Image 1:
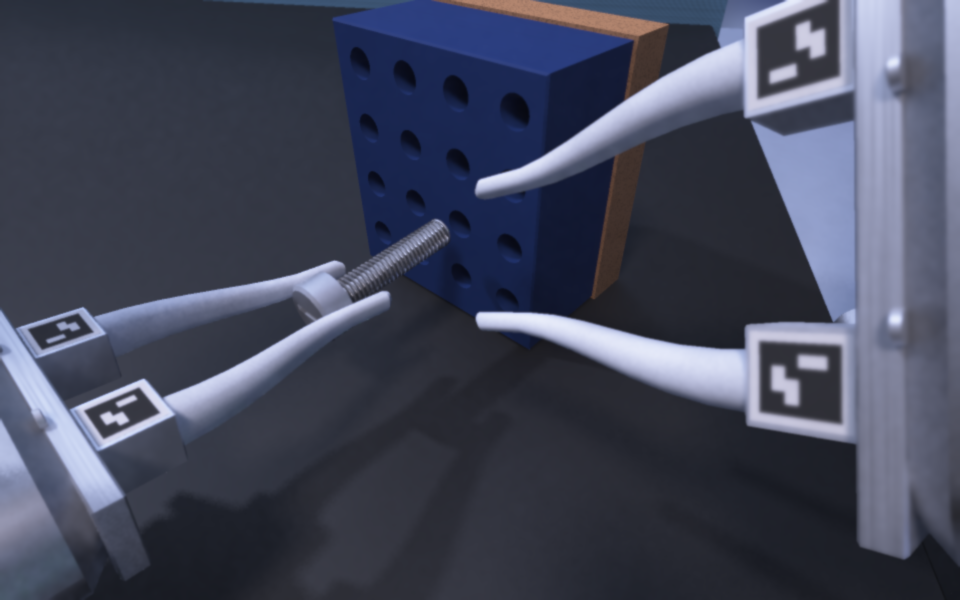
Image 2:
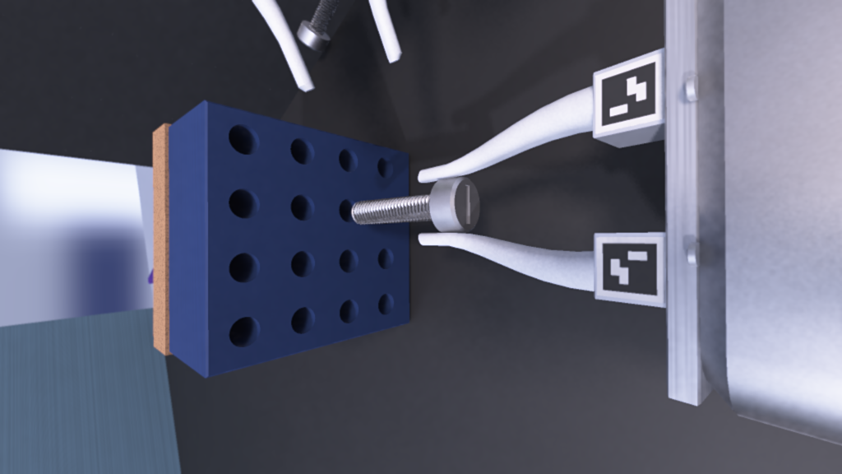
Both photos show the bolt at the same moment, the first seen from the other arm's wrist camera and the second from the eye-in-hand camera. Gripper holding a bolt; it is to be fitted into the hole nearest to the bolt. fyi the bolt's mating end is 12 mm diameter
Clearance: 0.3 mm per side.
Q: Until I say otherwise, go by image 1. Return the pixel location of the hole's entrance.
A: [459, 224]
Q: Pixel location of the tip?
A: [441, 231]
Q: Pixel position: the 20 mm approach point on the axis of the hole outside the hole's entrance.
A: [424, 244]
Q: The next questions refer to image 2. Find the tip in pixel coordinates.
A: [359, 212]
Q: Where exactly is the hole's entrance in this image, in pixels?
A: [348, 210]
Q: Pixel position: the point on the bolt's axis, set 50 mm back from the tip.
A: [439, 206]
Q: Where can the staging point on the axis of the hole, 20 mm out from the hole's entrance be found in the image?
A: [373, 208]
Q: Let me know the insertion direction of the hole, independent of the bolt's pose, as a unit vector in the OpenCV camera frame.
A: [-0.75, 0.01, 0.66]
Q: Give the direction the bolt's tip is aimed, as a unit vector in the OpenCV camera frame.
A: [-0.79, 0.01, 0.61]
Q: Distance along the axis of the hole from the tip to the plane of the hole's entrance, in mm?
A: 9 mm
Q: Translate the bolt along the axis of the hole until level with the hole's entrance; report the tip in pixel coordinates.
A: [348, 213]
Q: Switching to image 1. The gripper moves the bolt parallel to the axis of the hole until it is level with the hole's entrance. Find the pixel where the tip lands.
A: [456, 222]
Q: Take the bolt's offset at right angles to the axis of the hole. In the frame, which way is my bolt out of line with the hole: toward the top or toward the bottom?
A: top
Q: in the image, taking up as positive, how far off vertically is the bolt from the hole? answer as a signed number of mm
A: +1 mm
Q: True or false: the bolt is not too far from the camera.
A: False
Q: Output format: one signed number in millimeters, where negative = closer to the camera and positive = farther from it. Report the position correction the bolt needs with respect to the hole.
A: -1
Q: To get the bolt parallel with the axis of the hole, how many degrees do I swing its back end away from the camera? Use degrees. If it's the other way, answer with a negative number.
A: -2
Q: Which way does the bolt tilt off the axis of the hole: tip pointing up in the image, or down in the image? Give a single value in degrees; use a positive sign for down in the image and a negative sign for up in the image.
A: -3
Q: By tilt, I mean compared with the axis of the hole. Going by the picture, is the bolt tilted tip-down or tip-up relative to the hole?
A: tip-up
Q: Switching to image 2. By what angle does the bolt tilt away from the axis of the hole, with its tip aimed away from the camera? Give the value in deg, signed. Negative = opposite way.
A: -3
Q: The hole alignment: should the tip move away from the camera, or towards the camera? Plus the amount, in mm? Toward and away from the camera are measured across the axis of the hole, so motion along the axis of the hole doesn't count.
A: 0 mm
